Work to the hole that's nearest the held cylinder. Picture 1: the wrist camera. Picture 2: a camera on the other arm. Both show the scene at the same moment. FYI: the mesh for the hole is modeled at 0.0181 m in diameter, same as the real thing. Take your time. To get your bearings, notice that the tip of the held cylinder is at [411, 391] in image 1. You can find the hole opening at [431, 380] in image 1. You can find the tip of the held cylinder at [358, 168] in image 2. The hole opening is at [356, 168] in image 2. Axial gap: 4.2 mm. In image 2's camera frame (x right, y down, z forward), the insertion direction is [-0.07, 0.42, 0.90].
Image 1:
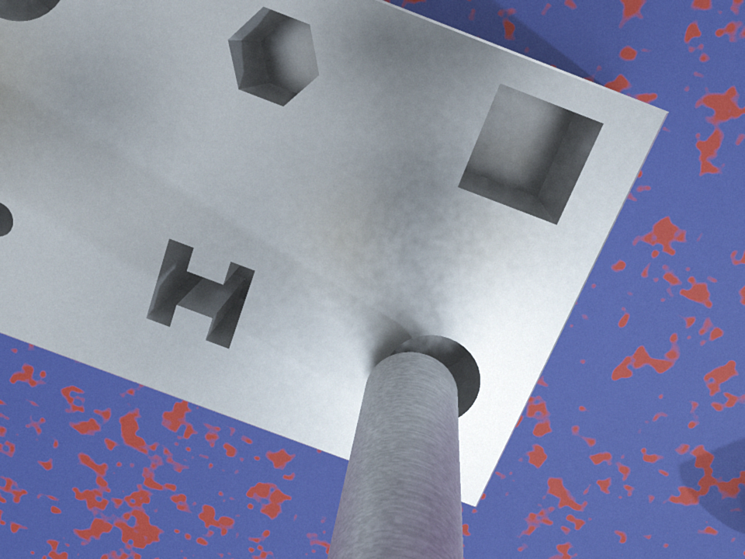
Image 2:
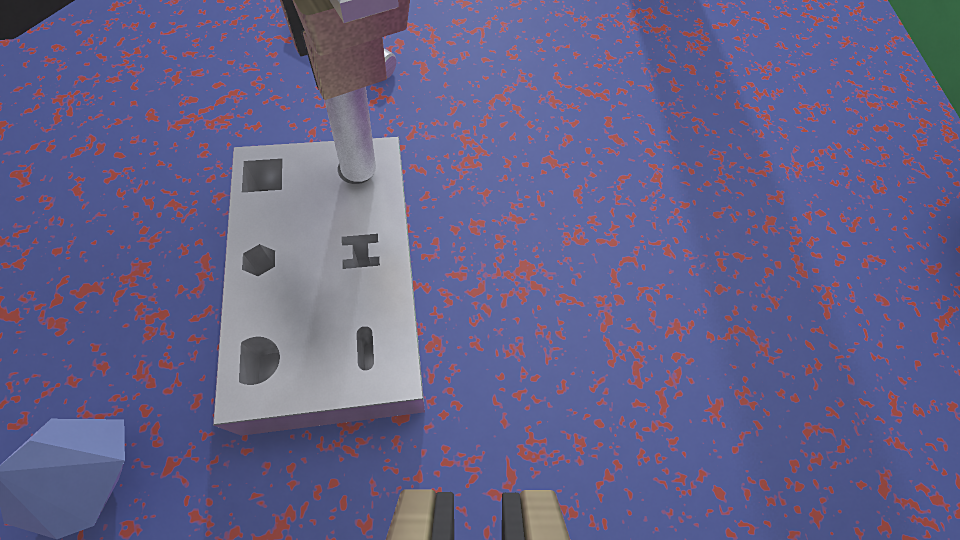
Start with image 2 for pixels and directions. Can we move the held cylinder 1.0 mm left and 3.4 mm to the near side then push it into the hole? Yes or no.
No. That move goes the wrong way. Shift the held cylinder 1.0 mm left and 3.4 mm to the far side. Then push it straight in.

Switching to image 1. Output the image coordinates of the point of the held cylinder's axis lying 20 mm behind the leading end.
[405, 451]

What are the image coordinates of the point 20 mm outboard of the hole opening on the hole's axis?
[431, 435]

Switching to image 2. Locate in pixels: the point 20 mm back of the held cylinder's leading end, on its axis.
[353, 141]

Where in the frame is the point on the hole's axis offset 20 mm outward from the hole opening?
[350, 141]

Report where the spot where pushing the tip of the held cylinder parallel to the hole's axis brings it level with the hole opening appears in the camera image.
[359, 173]

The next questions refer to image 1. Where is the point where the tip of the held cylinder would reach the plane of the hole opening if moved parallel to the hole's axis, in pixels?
[411, 381]
